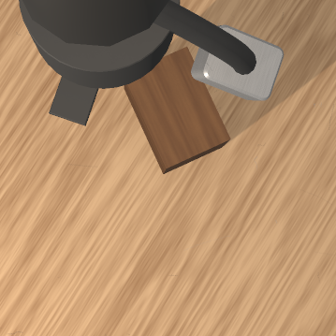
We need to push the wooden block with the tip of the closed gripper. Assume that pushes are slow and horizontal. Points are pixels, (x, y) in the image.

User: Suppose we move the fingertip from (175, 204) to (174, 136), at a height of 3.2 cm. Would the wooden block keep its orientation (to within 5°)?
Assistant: Yes
